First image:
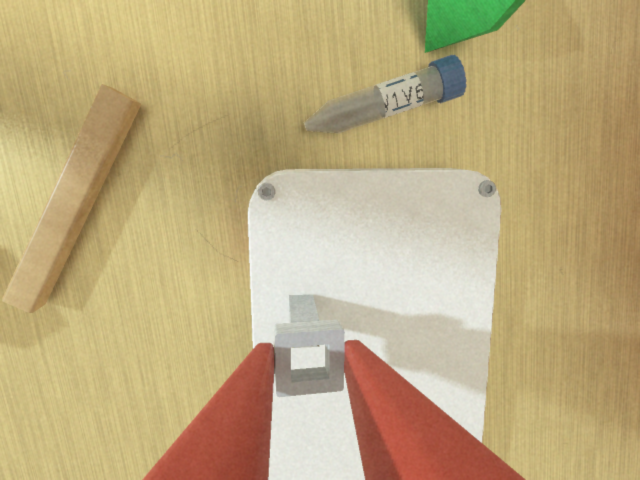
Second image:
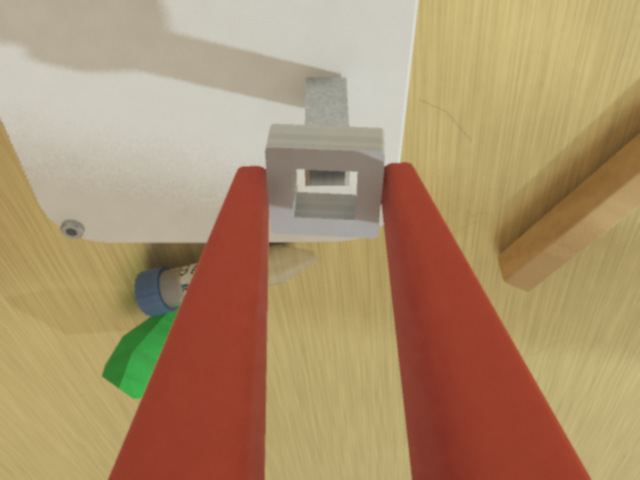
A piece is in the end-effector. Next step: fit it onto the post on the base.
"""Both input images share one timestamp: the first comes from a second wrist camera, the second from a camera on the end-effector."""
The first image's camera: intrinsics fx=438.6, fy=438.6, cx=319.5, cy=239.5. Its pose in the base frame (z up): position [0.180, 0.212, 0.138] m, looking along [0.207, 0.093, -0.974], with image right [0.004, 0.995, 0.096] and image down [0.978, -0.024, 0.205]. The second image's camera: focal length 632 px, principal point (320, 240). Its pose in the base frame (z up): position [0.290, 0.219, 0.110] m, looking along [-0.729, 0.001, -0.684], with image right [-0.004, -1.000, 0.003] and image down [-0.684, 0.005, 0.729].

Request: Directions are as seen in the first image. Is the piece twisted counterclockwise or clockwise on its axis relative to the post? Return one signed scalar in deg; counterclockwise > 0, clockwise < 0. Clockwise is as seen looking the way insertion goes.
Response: 0
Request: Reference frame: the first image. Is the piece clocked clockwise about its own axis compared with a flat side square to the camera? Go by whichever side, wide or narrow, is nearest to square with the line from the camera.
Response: Yes
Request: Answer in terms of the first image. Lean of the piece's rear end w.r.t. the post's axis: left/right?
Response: Right
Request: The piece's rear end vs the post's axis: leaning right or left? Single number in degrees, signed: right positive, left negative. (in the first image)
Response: 4
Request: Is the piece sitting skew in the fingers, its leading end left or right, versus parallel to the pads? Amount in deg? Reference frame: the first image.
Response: Left, 6 degrees
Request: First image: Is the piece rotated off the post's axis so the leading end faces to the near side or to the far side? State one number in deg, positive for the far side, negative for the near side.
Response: -2
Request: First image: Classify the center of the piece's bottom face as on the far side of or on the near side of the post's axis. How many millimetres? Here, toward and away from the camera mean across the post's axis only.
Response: Far side, 2.9 mm
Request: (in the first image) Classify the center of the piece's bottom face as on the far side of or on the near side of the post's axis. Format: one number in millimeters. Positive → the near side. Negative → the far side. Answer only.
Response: -2.9
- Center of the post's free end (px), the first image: (305, 335)
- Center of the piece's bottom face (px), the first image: (306, 351)
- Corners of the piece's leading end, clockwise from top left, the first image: (273, 323), (339, 318), (338, 378), (274, 383)
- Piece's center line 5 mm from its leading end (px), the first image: (309, 361)
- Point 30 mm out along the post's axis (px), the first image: (316, 403)
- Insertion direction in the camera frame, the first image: [-0.10, -0.21, 0.97]
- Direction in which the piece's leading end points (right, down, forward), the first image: [-0.17, -0.24, 0.96]
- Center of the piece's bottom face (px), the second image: (326, 169)
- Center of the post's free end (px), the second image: (327, 172)
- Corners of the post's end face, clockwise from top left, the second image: (308, 158), (345, 158), (345, 185), (309, 185)
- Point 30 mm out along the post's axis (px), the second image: (329, 332)
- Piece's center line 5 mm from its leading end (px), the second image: (324, 191)
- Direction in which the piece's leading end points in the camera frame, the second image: [0.07, -0.70, 0.71]
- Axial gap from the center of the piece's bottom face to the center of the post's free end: 2.8 mm
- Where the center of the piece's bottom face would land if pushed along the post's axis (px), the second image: (326, 157)
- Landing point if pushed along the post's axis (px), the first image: (306, 346)
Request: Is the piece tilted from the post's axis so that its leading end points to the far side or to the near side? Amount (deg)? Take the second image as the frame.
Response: Far side, 2 degrees
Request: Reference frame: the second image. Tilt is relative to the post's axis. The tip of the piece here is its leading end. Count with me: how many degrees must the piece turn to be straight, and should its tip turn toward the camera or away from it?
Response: 2 degrees, toward the camera.
